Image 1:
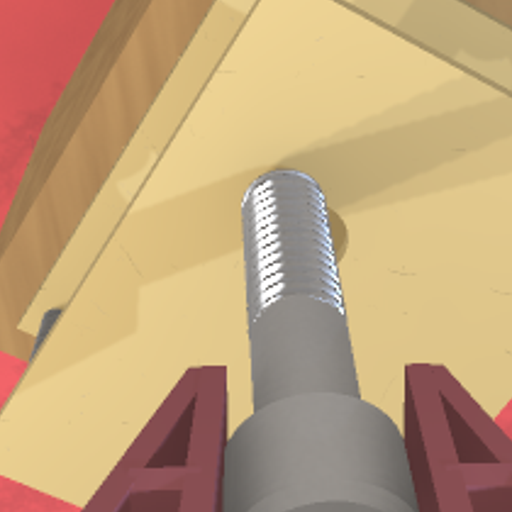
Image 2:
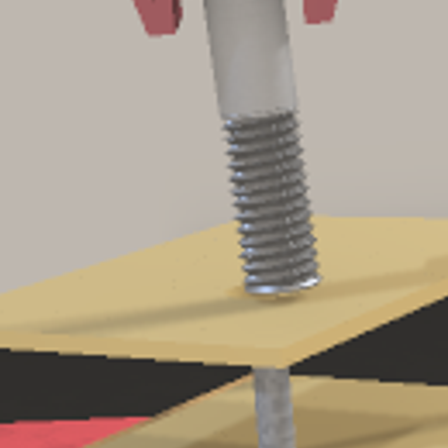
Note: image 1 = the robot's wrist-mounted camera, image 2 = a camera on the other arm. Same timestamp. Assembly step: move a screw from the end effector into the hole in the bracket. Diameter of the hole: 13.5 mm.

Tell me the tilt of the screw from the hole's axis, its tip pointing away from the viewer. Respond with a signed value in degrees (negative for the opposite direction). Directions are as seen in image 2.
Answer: -1
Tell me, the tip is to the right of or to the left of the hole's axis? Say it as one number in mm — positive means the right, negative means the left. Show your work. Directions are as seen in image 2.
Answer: Tip at [283, 287], hole at [268, 289]
Gap along the axis ≈ 1.6 mm
Pushed straight in, it lands at [284, 297]
Its miss has a component of 15.5 px to the right
Scale that way ≈ 6.65 px/mm
Offset = 15.5 / 6.65 = 2.3 mm
Answer: 2.3
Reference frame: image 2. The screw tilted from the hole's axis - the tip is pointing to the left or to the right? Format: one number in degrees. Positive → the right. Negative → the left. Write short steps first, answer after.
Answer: Tip at [283, 287]
30 mm back along its center line: [255, 86]
If it were straight, that would be at [267, 85]
The difference has a component of 12.0 px to the left
At about 6.87 px/mm, that's 12.0 / 6.87 = 1.7 mm
Its rear end leans asin(1.7 / 30) = 3° that way, so its tip points to the right
Answer: 3
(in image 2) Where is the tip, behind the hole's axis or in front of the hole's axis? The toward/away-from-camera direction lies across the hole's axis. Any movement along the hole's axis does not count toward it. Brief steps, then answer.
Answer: Image 2: tip at [283, 287], hole at [268, 289]
Image 1: tip at [283, 202], hole at [302, 240]
Let g be the gap along the axis, d the offset away from image 2's camera, and s the offset to the right in image 2
s ≈ 2.3 mm
In image 2 it looks 0.2 mm out along the axis: 0.98 g + 0.19 d = 0.2
In image 1 it looks -5.2 mm out along the axis: 0.59 g + 0.81 d + 0.01 s = -5.2
Solving: g = 1.7 mm, d = -7.7 mm
Answer: in front
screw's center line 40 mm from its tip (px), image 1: [309, 427]
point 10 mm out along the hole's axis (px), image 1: [304, 284]
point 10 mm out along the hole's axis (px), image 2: [262, 224]
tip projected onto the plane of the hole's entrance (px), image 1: [283, 195]
